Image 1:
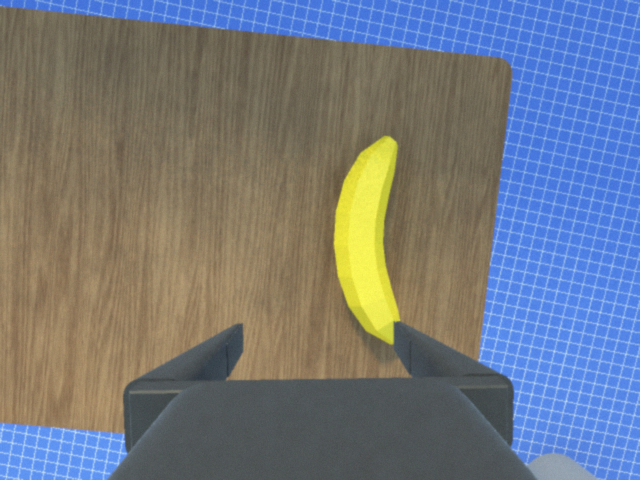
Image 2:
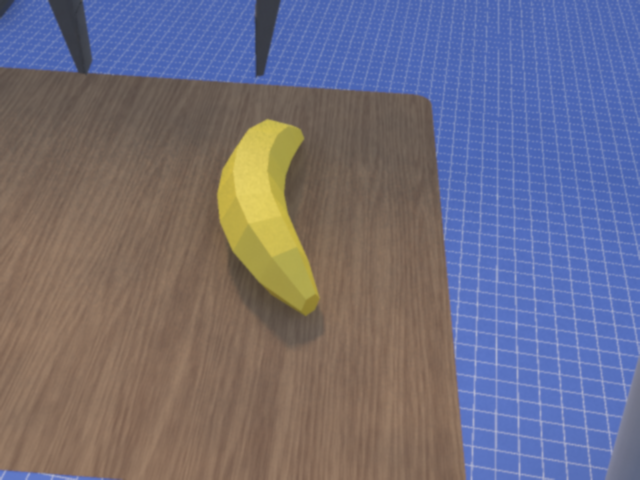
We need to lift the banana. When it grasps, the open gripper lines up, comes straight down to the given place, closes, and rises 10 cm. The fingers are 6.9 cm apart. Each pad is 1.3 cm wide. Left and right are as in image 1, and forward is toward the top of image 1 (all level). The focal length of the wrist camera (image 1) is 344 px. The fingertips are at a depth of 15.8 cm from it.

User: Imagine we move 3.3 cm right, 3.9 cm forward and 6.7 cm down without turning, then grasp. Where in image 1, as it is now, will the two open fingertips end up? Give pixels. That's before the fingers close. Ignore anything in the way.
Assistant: (315, 243) and (422, 242)

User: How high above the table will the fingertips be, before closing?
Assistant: 4.1 cm

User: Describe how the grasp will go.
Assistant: The fingers miss it, and close on air.

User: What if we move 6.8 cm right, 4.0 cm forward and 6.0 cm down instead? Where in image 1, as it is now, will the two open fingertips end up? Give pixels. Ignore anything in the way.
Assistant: (371, 242) and (480, 240)

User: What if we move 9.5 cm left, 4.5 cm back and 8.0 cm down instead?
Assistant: (132, 363) and (232, 361)
